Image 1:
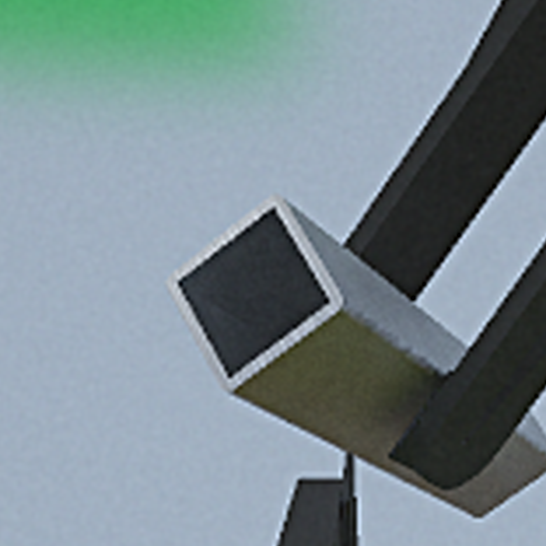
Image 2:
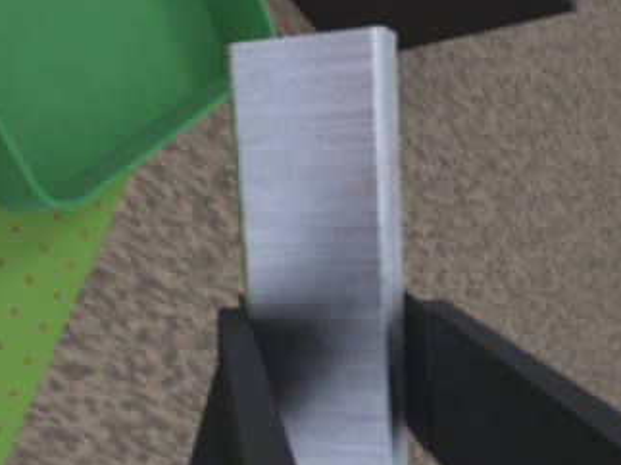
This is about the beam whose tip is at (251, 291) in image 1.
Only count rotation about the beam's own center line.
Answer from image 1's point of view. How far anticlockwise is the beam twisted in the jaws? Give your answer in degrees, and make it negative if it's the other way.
-20
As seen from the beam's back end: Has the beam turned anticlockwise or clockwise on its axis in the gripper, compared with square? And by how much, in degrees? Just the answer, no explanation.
Anticlockwise, 20 deg
